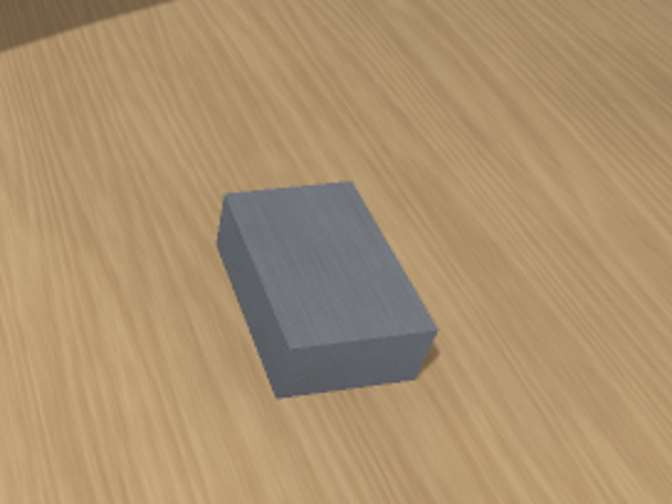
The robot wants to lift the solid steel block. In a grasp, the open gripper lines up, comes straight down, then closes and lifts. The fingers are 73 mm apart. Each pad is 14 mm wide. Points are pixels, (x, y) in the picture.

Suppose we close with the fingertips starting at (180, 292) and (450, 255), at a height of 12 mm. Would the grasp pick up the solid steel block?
Yes
